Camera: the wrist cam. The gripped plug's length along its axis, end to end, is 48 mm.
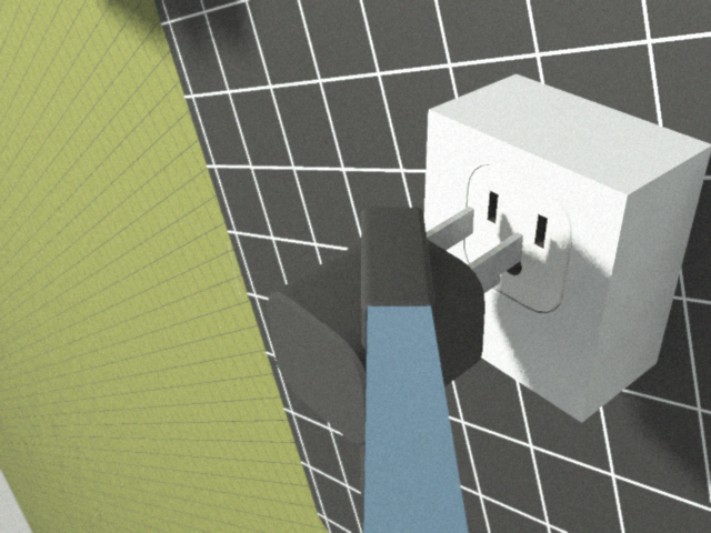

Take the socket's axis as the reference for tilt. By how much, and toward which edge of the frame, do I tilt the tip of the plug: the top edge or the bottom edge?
3° toward the bottom edge
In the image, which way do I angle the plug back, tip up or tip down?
Tip down
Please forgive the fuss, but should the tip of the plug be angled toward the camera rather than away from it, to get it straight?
No
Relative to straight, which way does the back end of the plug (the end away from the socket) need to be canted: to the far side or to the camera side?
Camera side
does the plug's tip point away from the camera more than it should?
no
